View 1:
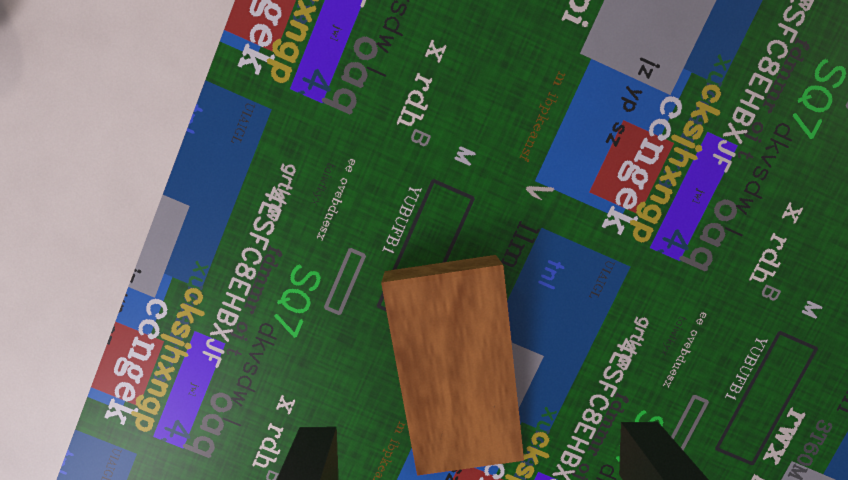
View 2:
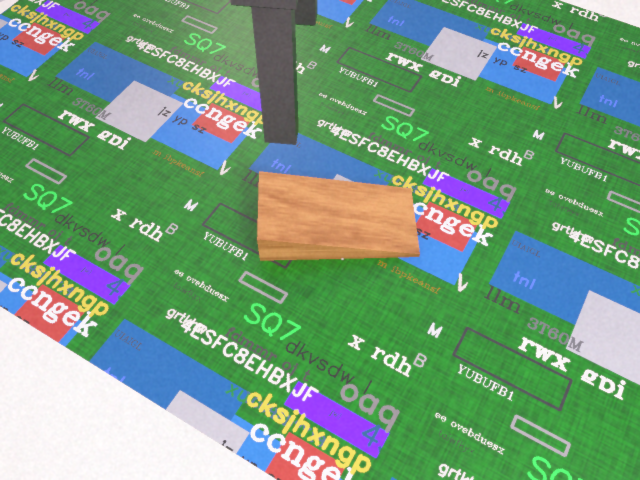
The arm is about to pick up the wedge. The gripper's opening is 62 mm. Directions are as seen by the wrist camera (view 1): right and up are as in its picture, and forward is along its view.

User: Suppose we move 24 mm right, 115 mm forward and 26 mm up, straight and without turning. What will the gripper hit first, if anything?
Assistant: The wedge

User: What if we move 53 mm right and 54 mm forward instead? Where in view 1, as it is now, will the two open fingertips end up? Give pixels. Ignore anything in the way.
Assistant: (533, 388) and (731, 385)

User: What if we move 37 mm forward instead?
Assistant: (357, 403) and (575, 400)

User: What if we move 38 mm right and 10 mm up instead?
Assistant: (511, 402) and (789, 398)
